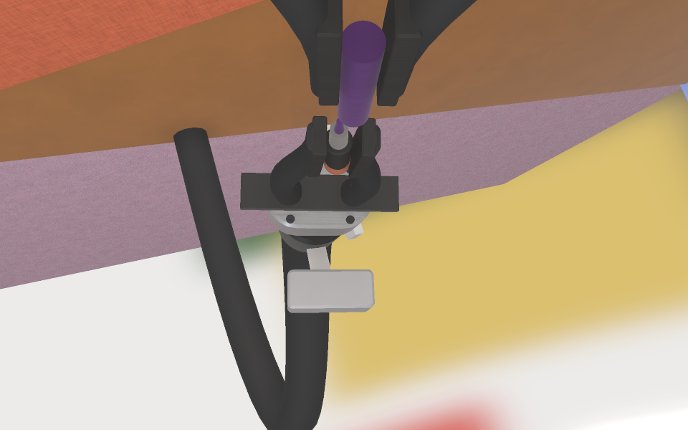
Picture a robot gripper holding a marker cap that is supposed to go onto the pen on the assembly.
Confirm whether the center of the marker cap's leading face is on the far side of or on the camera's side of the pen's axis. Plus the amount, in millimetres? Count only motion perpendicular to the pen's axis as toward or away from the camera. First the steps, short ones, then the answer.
Leading end at (353, 112), pen at (339, 121)
Gap along the axis ≈ 9.5 mm
Pushed straight on, it lands at (351, 122)
Its miss has a component of 0.1 px towards the camera
Scale that way ≈ 2.98 px/mm
Offset = 0.1 / 2.98 = 0.0 mm
So: 0.0 mm
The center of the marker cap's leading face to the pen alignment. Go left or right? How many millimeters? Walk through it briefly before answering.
Leading end at (353, 112), pen at (339, 121)
Gap along the axis ≈ 9.5 mm
Pushed straight on, it lands at (351, 122)
Its miss has a component of 12.2 px right
Scale that way ≈ 3.1 px/mm
Offset = 12.2 / 3.1 = 3.9 mm
So: left, 3.9 mm
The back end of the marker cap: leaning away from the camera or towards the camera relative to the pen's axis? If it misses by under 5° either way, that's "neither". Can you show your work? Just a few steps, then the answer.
Leading end at (353, 112)
30 mm back along its center line: (359, 68)
If it were straight, that would be at (359, 68)
The difference has a component of 0.0 px away from the camera
At about 3.9 px/mm, that's 0.0 / 3.9 = 0.0 mm
Its back end leans asin(0.0 / 30) = 0° that way
So: neither
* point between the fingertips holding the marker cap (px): (357, 80)
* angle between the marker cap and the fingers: 0°
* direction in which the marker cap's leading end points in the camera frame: [-0.03, 0.15, 0.99]
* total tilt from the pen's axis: 0°
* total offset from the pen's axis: 3.9 mm
